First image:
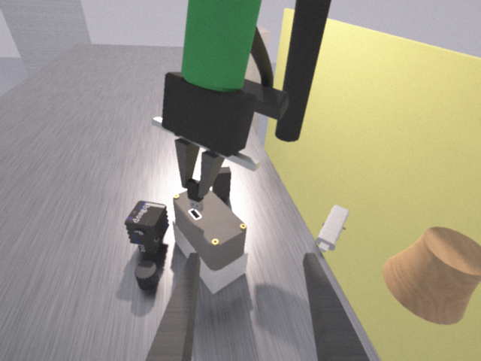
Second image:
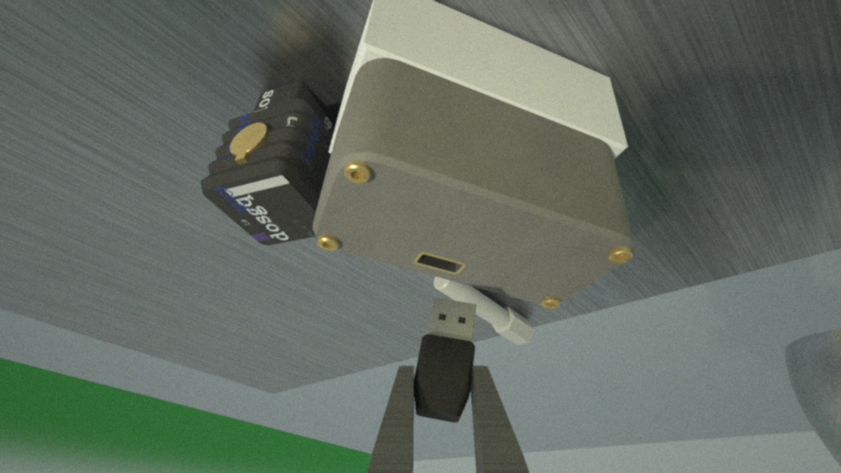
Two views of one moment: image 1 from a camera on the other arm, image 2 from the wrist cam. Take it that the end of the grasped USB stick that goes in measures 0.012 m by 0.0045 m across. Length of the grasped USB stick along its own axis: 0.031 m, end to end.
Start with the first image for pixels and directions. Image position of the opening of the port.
[195, 214]

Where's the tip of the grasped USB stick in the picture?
[197, 208]

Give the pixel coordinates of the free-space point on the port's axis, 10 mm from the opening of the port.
[194, 206]

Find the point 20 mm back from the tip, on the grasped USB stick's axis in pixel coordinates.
[195, 191]

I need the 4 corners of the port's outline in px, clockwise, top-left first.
[189, 211], [194, 209], [200, 216], [196, 219]

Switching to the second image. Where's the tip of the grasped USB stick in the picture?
[454, 304]

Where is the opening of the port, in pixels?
[439, 263]

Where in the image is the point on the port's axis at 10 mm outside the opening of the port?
[438, 294]

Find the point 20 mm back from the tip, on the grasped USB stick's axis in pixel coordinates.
[443, 372]

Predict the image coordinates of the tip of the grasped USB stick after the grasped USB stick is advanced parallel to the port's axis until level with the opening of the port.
[455, 268]

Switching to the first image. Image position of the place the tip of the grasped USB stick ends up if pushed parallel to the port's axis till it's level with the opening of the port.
[197, 217]

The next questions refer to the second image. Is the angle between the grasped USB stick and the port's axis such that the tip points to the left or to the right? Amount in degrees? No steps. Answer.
6° right

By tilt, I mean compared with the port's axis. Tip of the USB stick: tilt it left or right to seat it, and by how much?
Left by 6°

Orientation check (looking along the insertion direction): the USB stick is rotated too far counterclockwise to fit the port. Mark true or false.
True

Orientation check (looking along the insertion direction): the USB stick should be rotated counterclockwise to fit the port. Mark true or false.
False

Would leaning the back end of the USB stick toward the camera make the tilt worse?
Yes

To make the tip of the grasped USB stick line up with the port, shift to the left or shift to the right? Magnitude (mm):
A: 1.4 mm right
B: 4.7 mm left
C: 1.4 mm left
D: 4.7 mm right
B

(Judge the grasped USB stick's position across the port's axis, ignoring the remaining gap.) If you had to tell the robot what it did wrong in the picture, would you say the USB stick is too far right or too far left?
I'd say it's too far right.

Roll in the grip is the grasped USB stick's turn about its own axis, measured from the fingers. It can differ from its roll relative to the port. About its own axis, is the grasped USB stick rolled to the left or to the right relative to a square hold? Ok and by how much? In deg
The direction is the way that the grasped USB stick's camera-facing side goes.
0°

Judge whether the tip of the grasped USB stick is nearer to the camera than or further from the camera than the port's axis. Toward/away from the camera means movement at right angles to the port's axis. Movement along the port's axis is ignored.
Further

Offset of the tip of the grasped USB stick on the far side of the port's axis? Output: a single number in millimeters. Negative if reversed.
2.6
